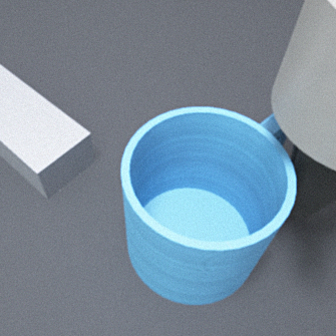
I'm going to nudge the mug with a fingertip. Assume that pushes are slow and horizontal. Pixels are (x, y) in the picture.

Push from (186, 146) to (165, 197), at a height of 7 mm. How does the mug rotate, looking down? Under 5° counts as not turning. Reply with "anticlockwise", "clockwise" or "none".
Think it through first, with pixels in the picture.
In the picture, it goes mostly down.
The center of mass is at (203, 209). Projected to the push's height, it's at (198, 228).
The push's line passes left of the center of mass.
Pushing down, left of the center of mass, turns it counterclockwise.
Answer: anticlockwise
